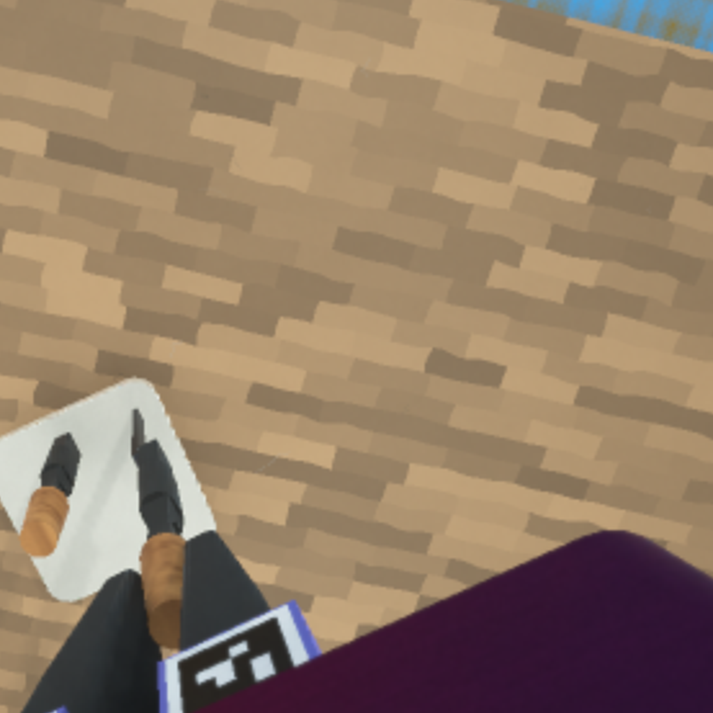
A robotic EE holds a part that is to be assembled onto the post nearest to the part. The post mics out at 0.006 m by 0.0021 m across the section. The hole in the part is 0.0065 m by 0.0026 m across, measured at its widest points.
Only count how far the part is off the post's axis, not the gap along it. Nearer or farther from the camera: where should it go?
farther

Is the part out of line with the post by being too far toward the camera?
Yes

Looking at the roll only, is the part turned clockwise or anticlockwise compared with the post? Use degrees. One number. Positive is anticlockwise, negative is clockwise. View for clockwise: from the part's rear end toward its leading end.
3

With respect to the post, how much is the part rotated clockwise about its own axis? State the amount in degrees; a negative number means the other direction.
-3

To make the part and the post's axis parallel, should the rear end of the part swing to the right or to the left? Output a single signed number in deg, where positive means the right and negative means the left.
-1

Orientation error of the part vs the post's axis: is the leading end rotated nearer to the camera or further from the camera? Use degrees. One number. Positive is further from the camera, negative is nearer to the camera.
-3

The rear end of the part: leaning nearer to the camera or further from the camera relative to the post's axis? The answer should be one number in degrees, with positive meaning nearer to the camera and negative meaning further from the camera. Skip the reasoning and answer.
-3

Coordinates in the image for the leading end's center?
(154, 457)

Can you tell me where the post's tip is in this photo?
(138, 463)

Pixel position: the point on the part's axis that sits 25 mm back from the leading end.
(158, 487)

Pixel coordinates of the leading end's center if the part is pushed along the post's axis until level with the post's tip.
(154, 455)
